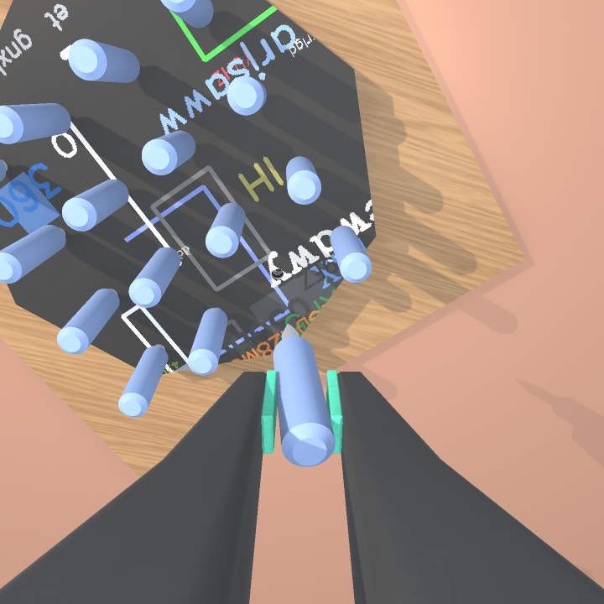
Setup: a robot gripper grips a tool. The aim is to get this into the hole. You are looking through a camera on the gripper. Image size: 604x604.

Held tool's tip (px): (288,325)
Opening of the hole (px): (277,274)
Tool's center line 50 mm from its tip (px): (305,428)
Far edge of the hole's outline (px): (277,280)
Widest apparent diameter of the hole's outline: 12 px
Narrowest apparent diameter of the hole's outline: 12 px
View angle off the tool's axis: 26°
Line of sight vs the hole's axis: 19°
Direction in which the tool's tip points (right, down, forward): [-0.10, -0.39, 0.92]
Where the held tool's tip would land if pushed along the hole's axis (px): (285,256)
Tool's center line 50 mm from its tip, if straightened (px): (292,426)
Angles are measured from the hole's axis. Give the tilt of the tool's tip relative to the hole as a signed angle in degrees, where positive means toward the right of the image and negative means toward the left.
-3°
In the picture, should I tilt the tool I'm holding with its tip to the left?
No
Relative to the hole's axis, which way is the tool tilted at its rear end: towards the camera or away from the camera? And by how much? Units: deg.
Away, 1°
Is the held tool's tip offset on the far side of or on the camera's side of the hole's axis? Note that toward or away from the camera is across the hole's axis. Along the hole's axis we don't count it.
Camera's side
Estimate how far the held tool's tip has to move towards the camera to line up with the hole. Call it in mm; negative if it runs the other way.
-8.1
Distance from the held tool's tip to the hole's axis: 8.8 mm
